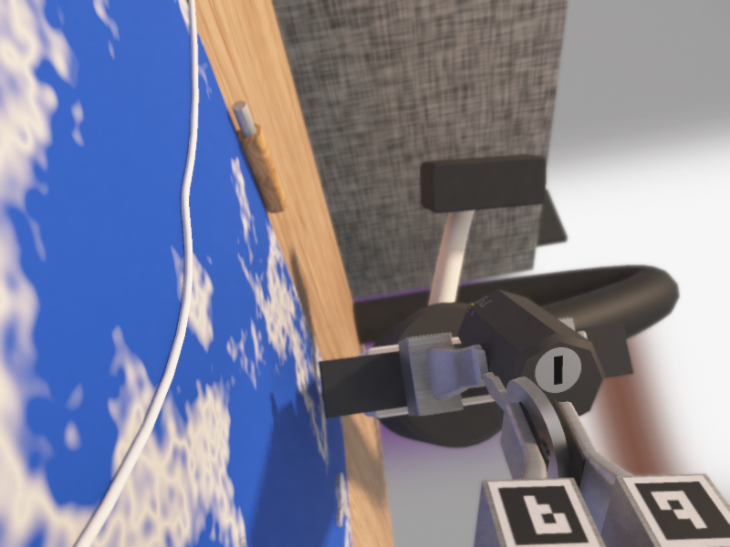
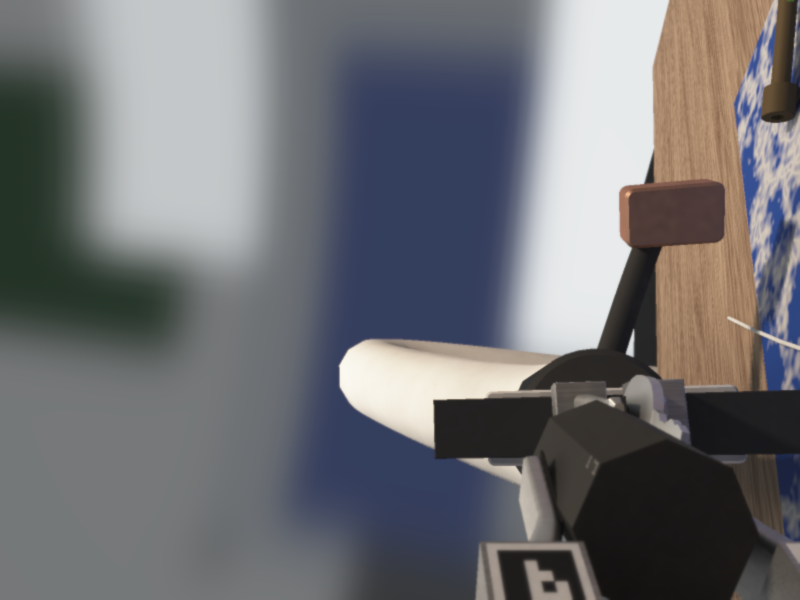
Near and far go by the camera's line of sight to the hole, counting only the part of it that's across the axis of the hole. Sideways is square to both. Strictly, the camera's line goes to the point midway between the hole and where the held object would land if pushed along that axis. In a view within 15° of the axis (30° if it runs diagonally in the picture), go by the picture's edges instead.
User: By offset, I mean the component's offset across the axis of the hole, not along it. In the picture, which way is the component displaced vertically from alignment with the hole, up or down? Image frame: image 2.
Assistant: Up
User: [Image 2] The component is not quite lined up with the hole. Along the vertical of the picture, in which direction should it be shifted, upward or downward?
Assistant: Downward
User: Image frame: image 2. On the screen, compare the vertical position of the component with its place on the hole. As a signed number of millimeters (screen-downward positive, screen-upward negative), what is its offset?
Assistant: -1 mm
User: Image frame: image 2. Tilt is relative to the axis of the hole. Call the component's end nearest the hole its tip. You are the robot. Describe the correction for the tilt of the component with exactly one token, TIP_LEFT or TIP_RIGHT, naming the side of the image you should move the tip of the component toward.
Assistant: TIP_LEFT
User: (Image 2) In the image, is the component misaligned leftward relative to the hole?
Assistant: No
